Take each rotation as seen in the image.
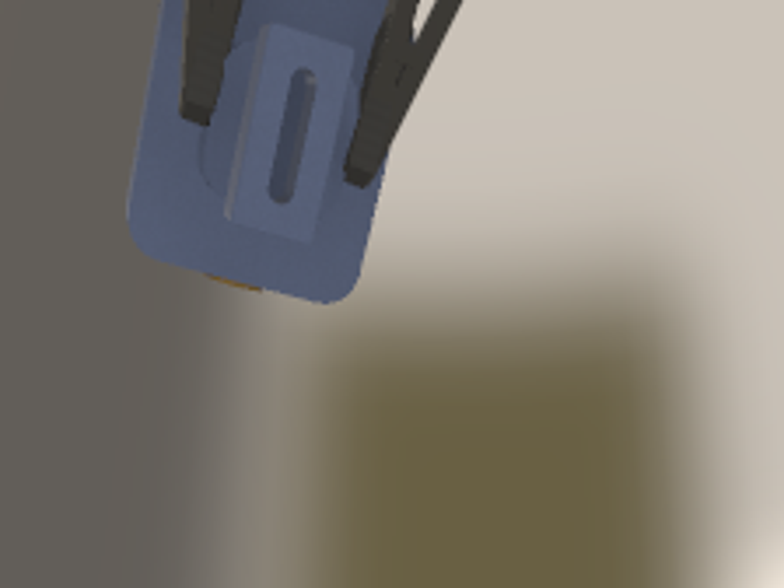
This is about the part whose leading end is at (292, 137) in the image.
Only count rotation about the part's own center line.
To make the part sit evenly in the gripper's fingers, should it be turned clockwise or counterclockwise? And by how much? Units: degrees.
clockwise, 5 degrees
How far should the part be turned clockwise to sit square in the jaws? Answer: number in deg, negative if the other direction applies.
5
